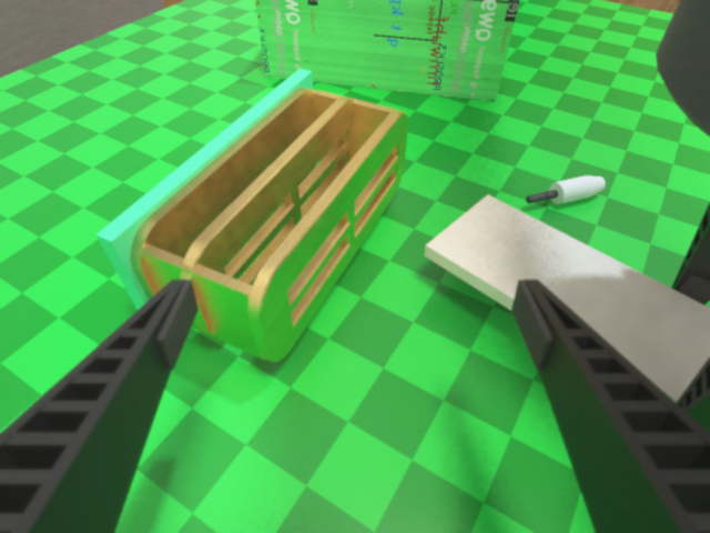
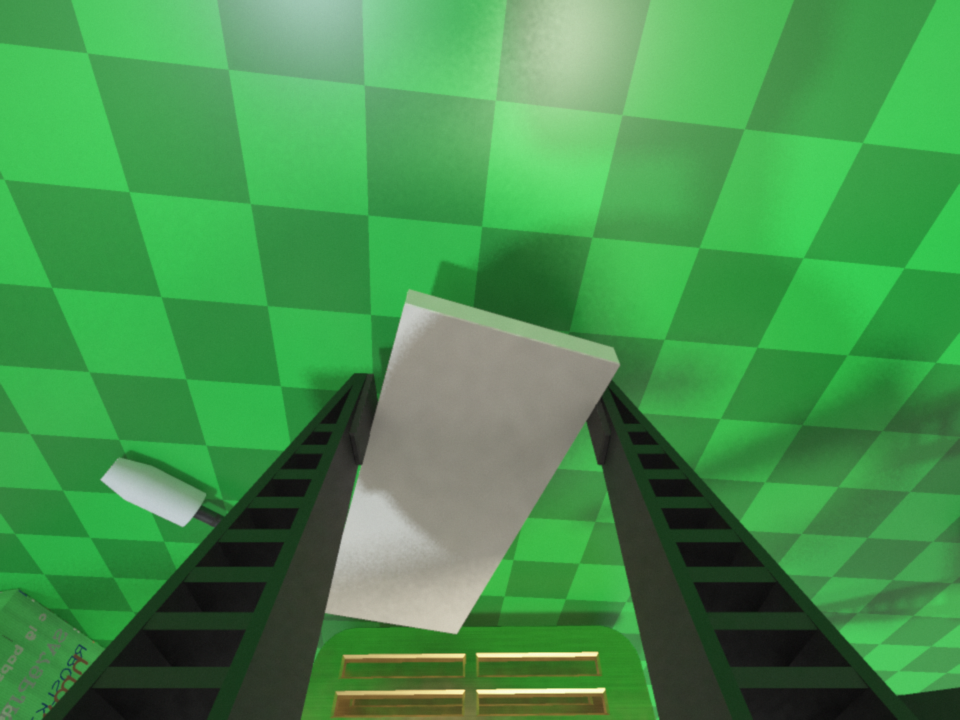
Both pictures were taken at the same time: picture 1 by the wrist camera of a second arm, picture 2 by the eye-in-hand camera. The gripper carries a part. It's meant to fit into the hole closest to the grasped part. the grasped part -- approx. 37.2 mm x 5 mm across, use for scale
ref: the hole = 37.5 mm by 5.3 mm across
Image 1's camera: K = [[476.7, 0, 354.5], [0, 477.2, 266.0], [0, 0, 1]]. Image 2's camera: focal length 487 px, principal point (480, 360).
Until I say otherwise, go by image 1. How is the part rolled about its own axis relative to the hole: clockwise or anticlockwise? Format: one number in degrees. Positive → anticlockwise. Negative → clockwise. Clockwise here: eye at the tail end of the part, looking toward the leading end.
-0.5
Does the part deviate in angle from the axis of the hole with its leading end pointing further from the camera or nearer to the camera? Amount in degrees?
further, 14.0 degrees
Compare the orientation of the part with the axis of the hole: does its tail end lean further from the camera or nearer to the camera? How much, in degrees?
nearer, 14.0 degrees
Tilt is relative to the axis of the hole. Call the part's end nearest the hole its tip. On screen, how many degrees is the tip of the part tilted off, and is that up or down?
11.6°, up
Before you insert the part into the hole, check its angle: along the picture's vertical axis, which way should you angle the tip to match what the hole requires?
Down
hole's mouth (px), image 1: (377, 199)
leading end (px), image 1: (457, 223)
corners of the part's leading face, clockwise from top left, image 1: (425, 244), (487, 194), (485, 204), (424, 255)
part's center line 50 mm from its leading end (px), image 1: (591, 299)
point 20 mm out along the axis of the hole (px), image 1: (427, 214)
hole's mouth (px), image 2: (402, 665)
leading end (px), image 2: (392, 614)
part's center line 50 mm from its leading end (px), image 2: (440, 503)
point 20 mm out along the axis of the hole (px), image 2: (396, 634)
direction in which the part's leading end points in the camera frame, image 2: [-0.31, 0.78, 0.55]
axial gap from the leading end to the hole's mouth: 31.0 mm
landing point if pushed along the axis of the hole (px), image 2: (402, 666)
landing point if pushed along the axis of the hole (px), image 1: (377, 199)
